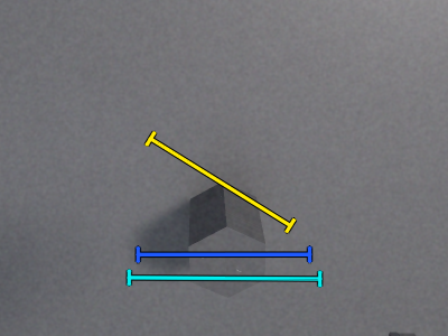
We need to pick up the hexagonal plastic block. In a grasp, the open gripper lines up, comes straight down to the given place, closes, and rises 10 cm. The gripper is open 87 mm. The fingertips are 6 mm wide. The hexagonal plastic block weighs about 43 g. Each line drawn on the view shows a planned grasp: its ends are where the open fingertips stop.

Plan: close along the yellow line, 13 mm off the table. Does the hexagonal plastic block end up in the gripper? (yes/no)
no
